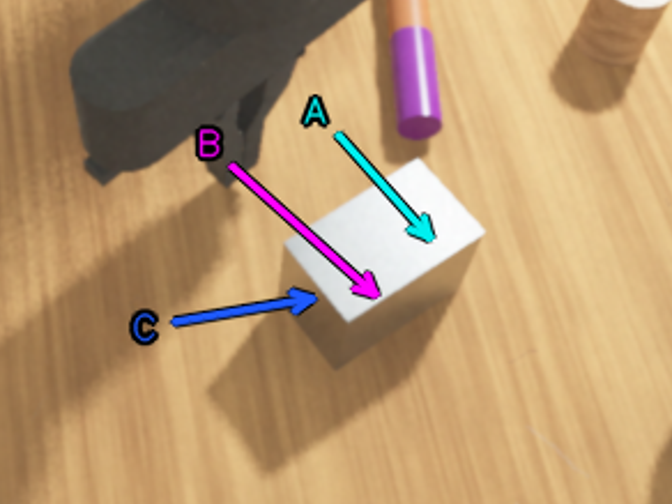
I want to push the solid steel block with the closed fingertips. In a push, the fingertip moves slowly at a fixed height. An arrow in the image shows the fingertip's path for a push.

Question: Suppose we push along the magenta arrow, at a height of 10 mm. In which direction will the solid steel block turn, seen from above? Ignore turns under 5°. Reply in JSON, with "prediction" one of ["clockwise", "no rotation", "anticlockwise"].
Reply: {"prediction": "anticlockwise"}
